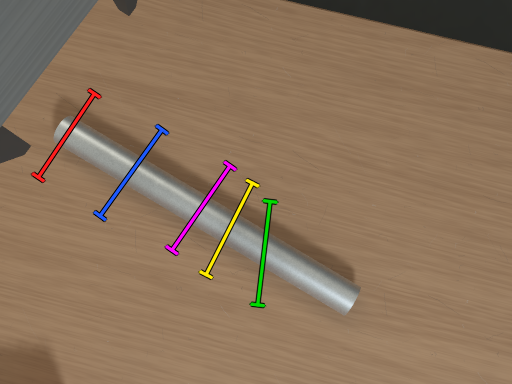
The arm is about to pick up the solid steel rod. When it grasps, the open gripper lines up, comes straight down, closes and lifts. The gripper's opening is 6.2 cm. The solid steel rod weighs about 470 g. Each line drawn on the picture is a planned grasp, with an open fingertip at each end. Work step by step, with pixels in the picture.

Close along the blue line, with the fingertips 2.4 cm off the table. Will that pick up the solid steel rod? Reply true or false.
Open fingertips: [100, 215] and [162, 129]
Way in: clear.
Between the pads: nothing. They close 0.5 cm short of it.
Answer: false
